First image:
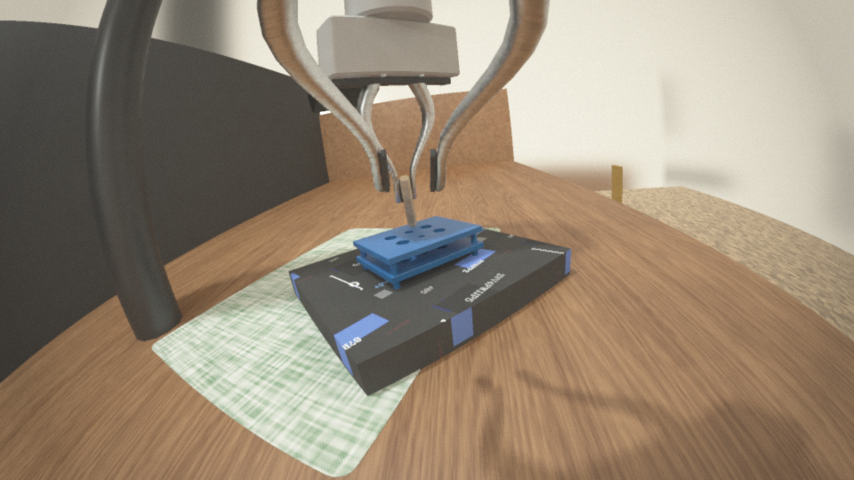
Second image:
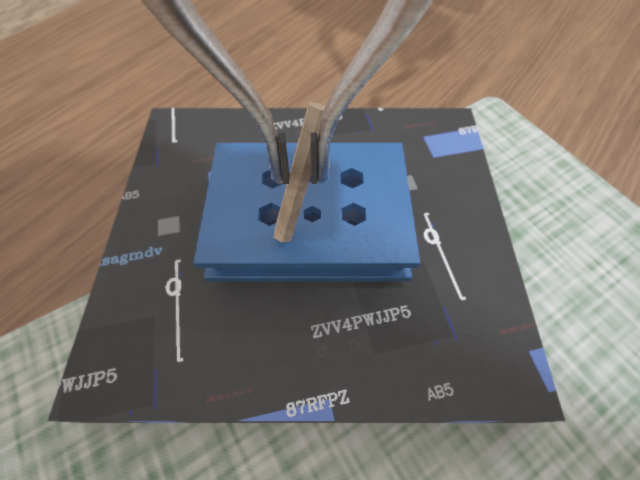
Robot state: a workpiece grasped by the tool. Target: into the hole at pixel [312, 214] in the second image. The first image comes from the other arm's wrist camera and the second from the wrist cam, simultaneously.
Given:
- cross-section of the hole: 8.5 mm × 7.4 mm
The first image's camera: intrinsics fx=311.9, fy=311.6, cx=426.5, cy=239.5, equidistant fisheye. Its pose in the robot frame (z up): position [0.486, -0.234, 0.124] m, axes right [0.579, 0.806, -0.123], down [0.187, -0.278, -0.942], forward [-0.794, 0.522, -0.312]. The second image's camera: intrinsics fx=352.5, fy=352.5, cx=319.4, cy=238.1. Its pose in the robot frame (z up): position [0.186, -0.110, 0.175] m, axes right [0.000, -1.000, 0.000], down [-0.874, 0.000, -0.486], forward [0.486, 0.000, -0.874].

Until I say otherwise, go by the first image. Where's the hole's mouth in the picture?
(408, 232)
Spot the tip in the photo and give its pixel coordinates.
(412, 224)
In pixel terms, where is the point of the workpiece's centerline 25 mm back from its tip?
(408, 203)
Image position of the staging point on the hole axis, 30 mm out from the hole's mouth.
(403, 197)
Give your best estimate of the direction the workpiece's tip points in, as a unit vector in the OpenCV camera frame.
[0.09, 0.65, 0.76]
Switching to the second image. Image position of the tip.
(282, 236)
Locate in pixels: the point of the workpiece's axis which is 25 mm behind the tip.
(298, 181)
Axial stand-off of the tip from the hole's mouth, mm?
2.0 mm
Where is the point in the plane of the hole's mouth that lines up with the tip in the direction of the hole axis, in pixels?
(282, 238)
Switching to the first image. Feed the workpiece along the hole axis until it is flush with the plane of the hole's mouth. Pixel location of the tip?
(412, 226)
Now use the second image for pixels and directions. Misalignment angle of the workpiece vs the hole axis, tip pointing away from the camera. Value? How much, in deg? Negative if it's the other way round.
-25
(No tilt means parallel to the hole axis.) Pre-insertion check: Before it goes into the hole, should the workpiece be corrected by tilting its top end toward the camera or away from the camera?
Its top end should be tilted 25° toward the camera.
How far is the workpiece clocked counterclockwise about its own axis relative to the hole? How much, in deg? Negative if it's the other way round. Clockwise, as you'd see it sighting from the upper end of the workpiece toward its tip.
0
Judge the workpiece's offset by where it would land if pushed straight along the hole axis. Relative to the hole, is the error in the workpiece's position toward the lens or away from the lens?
Toward the lens
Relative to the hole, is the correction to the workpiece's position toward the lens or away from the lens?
Away from the lens
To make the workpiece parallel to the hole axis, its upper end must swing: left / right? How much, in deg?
20 degrees left
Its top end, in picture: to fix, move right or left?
left
